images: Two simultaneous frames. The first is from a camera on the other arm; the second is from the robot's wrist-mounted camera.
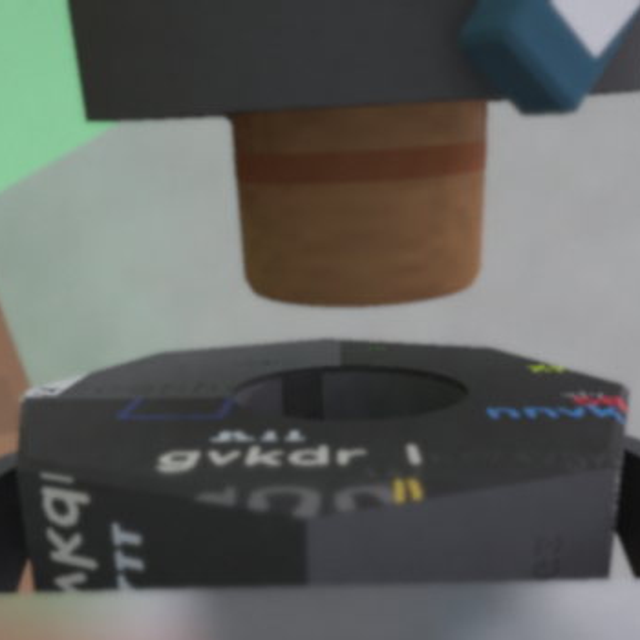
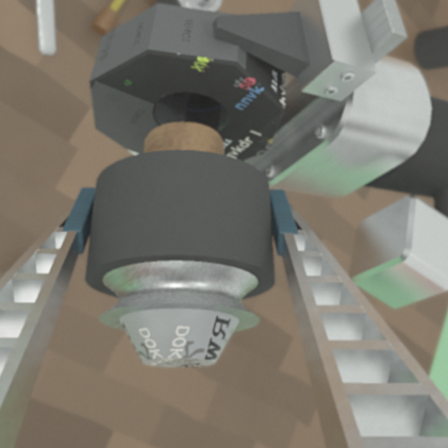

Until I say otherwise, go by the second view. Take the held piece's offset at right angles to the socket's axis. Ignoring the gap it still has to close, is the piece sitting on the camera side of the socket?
Yes

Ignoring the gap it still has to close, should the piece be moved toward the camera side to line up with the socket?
No

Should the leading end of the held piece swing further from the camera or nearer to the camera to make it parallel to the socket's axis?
further

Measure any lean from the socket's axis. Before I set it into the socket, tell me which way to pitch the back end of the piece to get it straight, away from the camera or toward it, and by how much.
Toward the camera by 4°

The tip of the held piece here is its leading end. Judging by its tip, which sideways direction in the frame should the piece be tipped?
Right
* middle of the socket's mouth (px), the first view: x=349, y=388
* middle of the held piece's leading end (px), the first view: x=361, y=281
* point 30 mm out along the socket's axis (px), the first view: x=347, y=106
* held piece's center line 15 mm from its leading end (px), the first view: x=358, y=137
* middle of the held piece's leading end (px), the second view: x=184, y=141
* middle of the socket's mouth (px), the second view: x=190, y=116
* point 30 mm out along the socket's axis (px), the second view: x=180, y=192
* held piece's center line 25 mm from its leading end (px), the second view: x=182, y=212
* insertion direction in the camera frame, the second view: [0.10, -0.82, 0.57]
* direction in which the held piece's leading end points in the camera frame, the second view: [0.01, -0.86, 0.51]
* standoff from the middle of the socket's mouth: 12.0 mm
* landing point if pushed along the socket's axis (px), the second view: x=188, y=112
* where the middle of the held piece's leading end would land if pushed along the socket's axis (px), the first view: x=361, y=385
